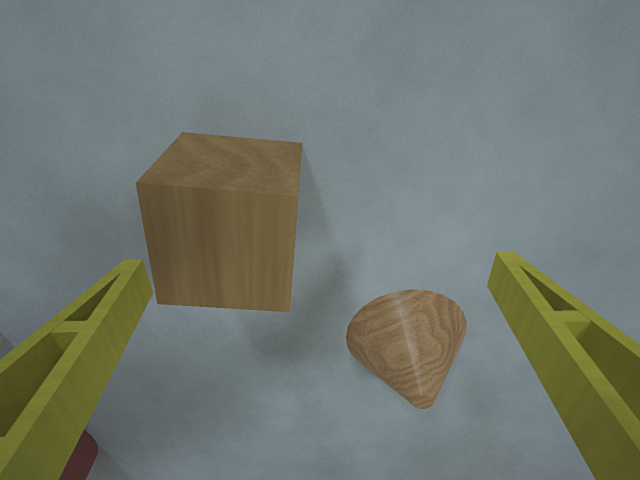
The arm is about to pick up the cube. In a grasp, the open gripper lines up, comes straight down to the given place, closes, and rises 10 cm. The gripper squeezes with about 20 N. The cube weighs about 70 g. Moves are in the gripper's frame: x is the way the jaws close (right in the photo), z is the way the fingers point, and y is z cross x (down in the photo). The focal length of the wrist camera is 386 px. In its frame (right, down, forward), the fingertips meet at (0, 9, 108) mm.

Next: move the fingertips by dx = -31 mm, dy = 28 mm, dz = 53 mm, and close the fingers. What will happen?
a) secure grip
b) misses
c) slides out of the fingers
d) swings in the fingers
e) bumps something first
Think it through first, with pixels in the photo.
Open fingertips: (138, 252) and (359, 247)
Their height above the table: 17 mm
Way in: clear.
The fingers overlap it by 32 mm from their tips.
Width at the pads: 48 mm
Once gripped, the pads press on it head-on.
Weight: about 70 g
Center of mass: (234, 218), 22 mm horizontally from the middle of where it's gripped
The pads can hold that.
Answer: a
